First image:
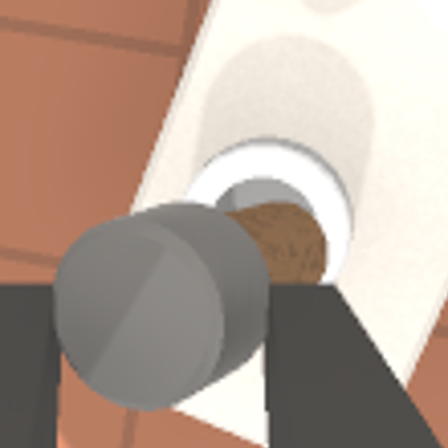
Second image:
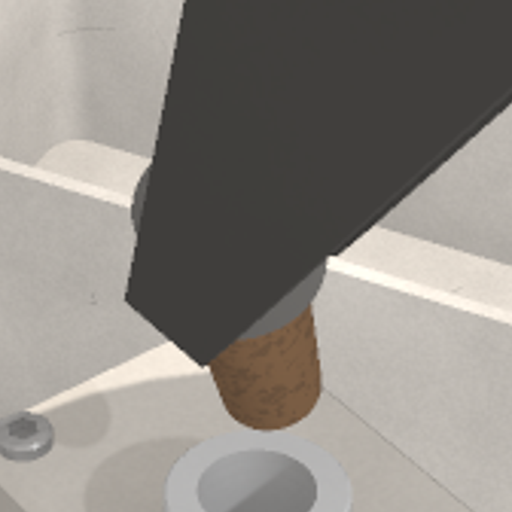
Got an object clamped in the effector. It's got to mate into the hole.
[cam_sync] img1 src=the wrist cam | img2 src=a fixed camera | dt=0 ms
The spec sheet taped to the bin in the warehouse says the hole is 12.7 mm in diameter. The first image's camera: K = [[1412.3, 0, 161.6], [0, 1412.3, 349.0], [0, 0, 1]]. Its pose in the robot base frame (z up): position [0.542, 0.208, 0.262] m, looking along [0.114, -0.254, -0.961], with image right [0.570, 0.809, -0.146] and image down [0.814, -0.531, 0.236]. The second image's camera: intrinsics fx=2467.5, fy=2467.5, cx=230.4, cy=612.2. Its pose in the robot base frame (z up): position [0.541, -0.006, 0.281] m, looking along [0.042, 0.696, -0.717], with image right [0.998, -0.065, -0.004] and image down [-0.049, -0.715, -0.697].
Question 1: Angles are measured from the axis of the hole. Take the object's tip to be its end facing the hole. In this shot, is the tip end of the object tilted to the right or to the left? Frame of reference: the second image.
It's tilted to the right.
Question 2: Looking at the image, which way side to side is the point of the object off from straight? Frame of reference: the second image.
Right
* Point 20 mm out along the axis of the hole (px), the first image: (246, 264)
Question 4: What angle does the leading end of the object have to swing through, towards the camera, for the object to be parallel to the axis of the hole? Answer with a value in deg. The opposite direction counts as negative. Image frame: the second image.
17
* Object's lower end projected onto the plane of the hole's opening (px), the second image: (270, 473)
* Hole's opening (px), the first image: (262, 233)
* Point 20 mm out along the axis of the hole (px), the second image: (257, 342)
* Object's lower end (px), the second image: (271, 386)
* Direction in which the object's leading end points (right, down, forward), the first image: [0.46, -0.24, 0.85]
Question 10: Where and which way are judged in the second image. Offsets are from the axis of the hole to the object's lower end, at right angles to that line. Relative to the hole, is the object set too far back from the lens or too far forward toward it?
Too far back from the lens, 2.6 mm.
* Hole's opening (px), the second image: (257, 490)
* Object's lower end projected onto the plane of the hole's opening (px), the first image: (288, 232)
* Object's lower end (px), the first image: (281, 250)
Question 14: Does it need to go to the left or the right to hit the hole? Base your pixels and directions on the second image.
left
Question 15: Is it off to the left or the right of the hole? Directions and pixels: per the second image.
right
